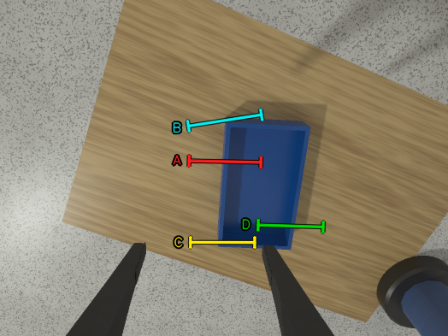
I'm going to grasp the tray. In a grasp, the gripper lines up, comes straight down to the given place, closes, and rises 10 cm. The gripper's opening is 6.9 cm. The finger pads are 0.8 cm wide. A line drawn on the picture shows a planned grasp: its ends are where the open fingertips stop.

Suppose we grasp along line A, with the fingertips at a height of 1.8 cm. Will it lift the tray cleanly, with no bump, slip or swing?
Yes.
